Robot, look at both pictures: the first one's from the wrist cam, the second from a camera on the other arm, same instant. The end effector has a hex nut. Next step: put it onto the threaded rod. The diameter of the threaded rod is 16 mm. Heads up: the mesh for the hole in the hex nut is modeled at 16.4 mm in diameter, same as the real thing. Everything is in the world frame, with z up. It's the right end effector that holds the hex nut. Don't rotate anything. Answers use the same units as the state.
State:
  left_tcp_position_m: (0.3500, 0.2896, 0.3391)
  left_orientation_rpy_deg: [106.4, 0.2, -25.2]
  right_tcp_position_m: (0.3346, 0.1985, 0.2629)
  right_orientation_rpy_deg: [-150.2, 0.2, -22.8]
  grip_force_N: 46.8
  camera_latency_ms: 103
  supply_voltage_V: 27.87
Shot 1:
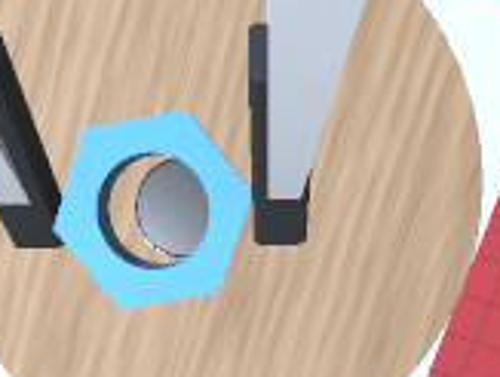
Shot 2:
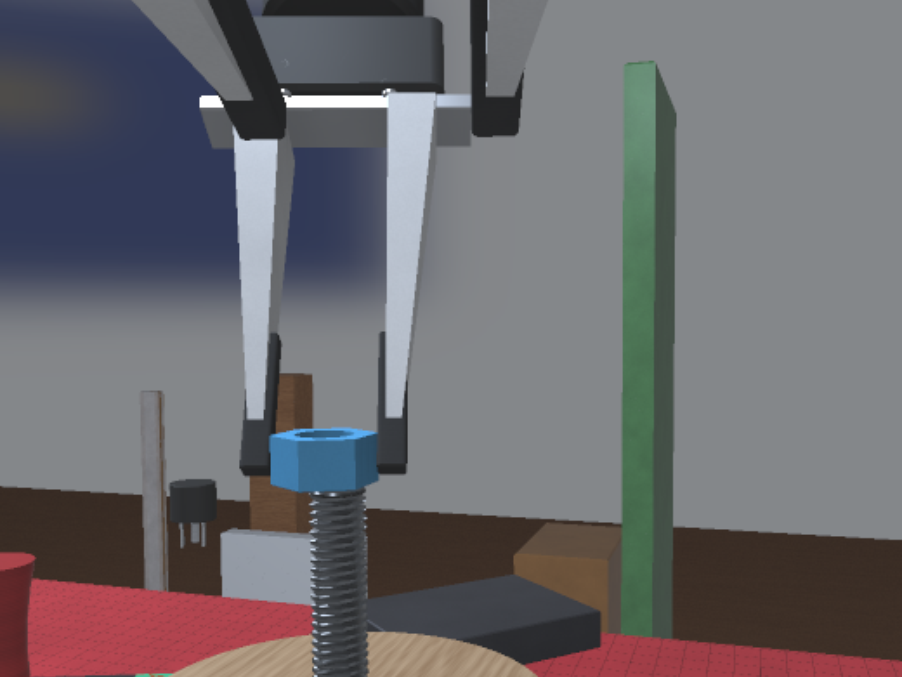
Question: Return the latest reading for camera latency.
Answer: 103 ms
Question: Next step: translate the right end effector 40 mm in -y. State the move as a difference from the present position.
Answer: (0.0000, -0.0400, 0.0000)
